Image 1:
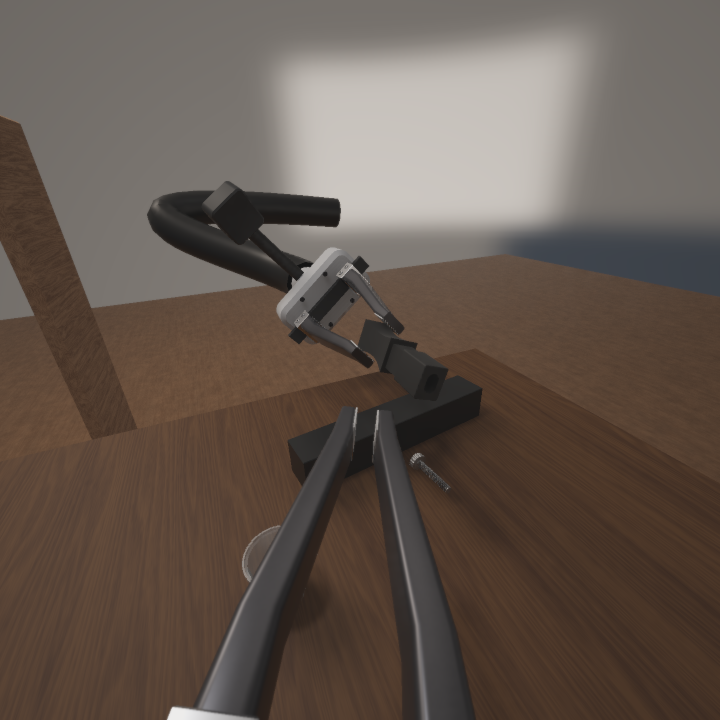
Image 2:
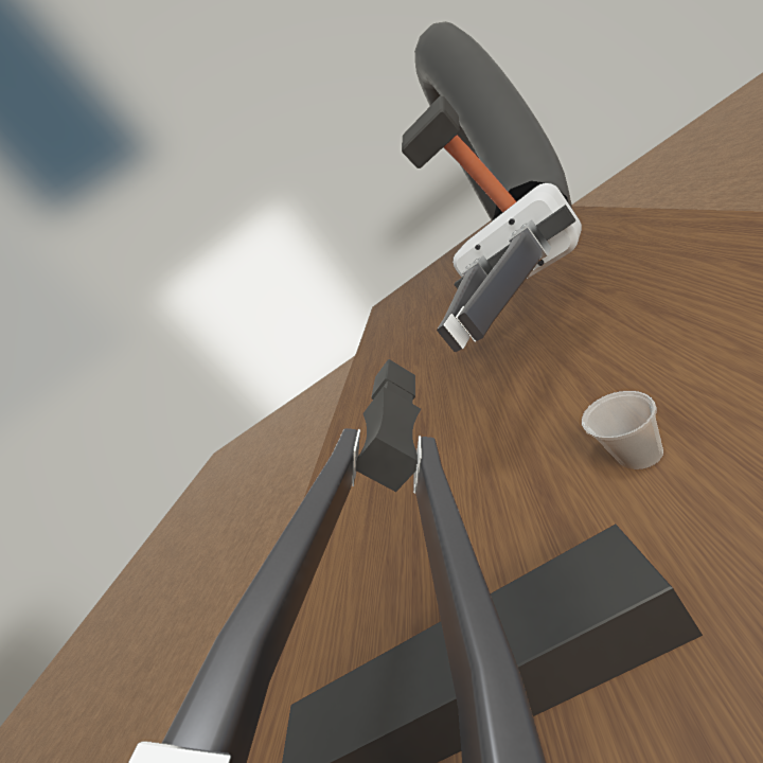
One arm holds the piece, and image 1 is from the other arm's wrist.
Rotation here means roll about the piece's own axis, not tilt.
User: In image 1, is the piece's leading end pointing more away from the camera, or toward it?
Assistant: Toward

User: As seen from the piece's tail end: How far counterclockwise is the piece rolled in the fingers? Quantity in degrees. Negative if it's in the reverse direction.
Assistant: -28
